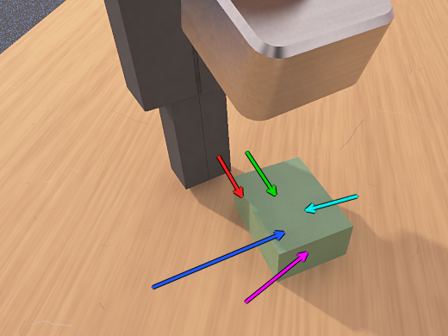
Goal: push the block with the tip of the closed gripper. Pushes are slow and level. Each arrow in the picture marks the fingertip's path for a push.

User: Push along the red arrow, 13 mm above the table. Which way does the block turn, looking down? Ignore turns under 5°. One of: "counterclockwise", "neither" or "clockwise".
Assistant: counterclockwise
